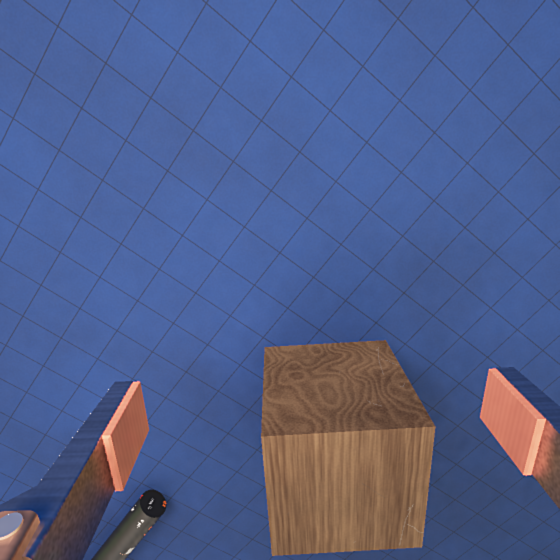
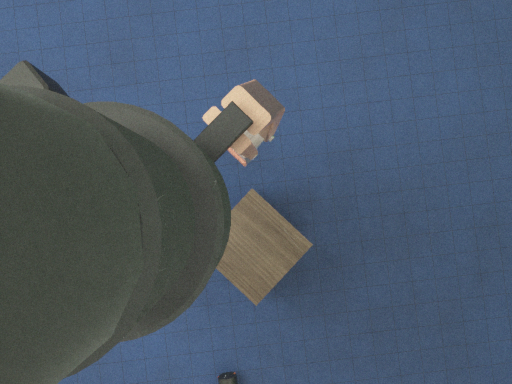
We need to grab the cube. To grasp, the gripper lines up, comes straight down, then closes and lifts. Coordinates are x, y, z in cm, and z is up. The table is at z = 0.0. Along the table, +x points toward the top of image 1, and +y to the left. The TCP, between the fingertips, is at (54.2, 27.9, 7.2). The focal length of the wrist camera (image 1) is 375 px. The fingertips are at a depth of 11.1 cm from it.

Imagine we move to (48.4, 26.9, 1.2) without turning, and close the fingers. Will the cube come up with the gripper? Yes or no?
Yes

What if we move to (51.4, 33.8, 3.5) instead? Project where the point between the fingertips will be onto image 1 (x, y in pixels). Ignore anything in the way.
(159, 397)

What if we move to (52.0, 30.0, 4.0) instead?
(252, 393)

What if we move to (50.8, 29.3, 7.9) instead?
(270, 501)

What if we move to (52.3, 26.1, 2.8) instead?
(345, 367)
